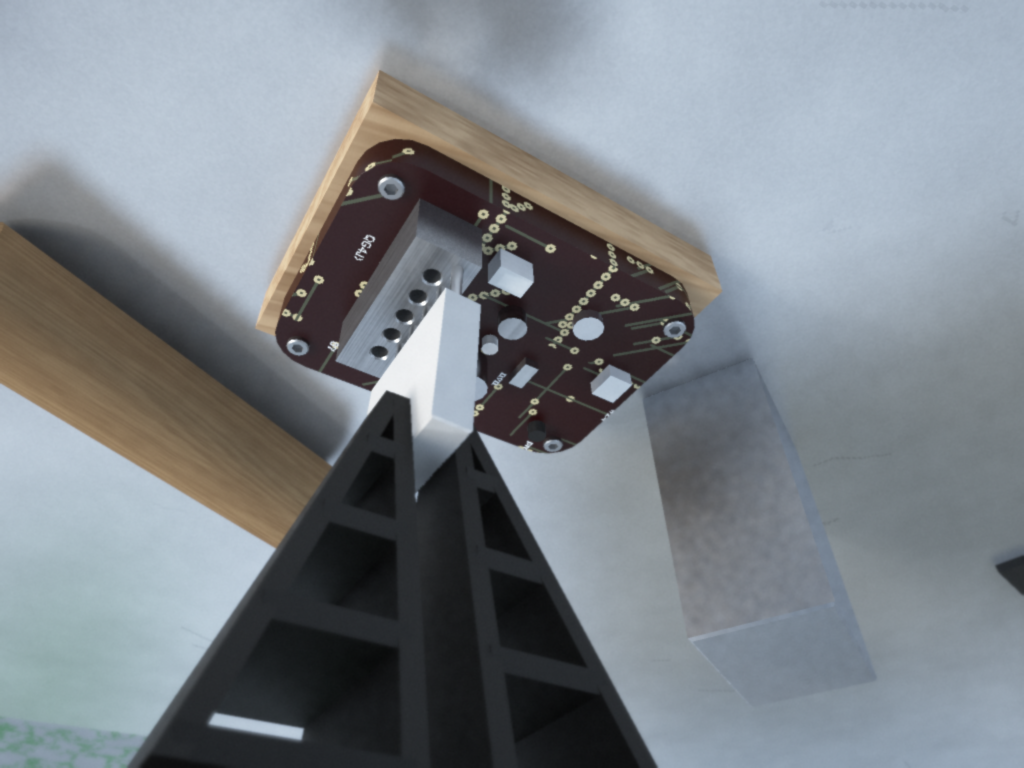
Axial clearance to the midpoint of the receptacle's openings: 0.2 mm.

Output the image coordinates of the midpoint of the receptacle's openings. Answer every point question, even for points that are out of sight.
[404, 316]

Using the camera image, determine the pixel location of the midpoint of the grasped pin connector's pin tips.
[428, 310]

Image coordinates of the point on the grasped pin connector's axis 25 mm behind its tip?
[413, 419]

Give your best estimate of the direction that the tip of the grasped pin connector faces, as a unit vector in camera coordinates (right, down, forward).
[0.01, -0.71, 0.70]

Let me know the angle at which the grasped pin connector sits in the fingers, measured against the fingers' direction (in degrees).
2.5 deg

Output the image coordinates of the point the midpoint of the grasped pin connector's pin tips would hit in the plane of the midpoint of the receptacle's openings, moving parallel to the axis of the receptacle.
[428, 309]

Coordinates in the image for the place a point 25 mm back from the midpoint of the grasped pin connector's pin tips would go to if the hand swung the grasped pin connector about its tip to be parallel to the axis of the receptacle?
[420, 422]

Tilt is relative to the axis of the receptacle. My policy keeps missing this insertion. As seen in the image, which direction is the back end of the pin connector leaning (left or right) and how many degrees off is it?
Left, 2.3 degrees

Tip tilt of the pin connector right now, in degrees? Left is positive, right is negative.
-2.3°

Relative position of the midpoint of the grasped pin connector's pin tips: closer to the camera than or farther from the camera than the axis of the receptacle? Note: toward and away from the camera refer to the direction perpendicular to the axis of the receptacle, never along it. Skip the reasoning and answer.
closer

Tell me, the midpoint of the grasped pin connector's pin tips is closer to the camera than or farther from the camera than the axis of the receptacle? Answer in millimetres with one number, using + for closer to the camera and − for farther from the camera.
2

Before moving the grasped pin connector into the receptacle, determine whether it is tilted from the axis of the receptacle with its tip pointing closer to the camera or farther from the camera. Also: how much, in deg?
farther, 1.0 deg

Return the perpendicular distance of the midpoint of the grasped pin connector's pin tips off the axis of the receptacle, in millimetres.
5 mm
